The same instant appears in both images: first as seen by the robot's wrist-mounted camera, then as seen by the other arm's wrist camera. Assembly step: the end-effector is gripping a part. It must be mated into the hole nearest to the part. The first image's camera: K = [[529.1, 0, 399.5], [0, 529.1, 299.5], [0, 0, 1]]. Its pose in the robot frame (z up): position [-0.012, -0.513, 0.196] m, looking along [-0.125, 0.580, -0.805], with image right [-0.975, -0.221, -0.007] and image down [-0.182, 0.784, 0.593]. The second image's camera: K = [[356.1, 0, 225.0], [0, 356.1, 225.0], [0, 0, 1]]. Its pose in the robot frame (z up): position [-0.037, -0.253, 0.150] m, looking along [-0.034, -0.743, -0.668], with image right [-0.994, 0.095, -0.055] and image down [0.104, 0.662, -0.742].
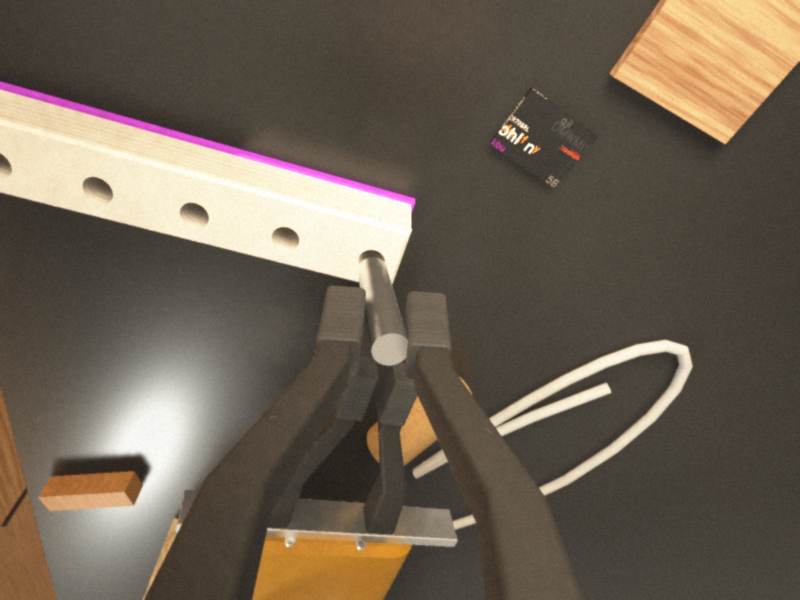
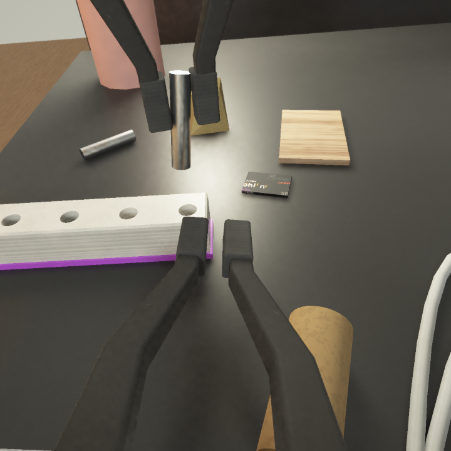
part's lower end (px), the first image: (372, 270)
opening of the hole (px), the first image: (371, 261)
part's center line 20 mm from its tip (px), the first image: (379, 300)
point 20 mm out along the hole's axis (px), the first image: (368, 292)
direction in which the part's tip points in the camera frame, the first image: [-0.15, -0.49, 0.86]
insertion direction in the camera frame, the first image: [0.01, -0.59, 0.81]
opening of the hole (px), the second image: (187, 209)
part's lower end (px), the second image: (181, 166)
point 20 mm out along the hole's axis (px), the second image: (182, 179)
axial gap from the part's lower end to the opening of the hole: 21.8 mm
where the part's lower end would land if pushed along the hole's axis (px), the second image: (186, 198)
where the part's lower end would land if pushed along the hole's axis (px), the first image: (375, 238)
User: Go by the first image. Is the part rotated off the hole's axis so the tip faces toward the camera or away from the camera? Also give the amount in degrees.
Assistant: away, 8 degrees
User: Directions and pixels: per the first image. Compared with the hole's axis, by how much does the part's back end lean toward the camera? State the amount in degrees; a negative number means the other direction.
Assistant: +8
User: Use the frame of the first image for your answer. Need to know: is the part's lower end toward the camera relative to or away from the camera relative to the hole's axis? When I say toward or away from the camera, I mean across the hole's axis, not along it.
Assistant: toward
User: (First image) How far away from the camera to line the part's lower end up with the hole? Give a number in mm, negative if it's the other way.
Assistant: +10.1
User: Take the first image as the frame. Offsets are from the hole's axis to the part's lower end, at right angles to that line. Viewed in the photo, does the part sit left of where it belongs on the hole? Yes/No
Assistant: No
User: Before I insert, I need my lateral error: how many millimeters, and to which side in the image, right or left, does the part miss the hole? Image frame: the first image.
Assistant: 0.6 mm, right
